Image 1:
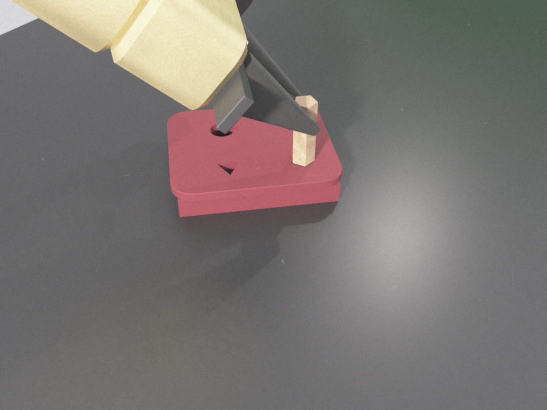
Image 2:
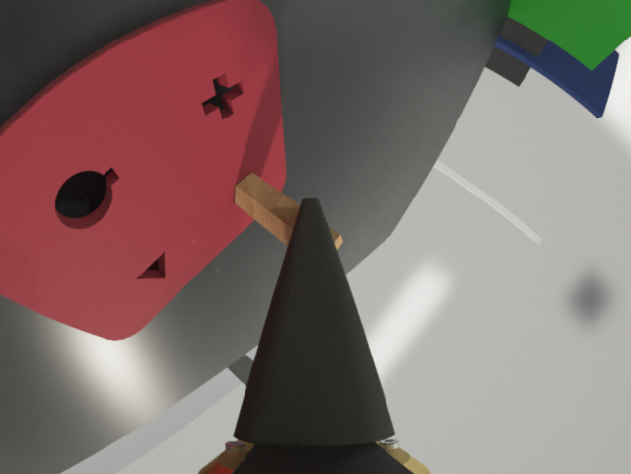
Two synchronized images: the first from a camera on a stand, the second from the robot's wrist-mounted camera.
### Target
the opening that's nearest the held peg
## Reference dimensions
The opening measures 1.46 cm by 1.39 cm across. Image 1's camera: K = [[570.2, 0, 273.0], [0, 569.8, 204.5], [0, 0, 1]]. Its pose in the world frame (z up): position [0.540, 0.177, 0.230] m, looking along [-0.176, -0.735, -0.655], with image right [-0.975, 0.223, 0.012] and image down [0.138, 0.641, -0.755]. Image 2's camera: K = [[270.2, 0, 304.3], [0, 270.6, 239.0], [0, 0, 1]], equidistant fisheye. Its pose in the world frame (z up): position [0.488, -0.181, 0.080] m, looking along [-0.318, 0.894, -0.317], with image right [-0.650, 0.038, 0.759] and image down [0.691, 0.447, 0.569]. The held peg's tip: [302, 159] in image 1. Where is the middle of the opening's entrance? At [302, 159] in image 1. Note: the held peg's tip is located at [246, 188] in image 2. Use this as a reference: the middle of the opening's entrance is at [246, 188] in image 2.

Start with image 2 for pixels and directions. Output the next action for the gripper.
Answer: It's lined up and straight, so slide it straight in.
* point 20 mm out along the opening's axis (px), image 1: [304, 133]
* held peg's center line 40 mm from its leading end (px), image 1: [305, 103]
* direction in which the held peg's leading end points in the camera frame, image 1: [0.00, 0.75, 0.66]
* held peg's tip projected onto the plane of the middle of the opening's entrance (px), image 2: [246, 188]
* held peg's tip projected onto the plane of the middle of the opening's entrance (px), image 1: [302, 159]
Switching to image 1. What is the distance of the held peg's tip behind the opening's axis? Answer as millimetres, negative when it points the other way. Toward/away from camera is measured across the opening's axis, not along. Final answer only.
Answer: 0.1
